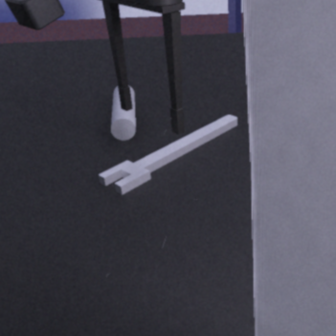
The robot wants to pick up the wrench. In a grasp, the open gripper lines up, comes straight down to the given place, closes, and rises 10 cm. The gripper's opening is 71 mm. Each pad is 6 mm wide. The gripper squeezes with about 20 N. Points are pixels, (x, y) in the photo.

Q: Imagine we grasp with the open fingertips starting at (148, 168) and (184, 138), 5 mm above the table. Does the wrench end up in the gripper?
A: No.
